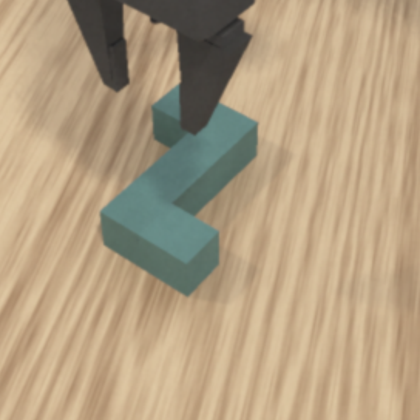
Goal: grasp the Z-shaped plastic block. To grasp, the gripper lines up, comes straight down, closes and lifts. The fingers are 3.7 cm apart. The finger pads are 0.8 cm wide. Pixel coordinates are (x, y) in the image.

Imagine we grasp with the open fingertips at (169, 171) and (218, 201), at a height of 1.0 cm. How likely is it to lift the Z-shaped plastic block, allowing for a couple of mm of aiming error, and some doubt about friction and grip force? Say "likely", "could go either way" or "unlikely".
could go either way
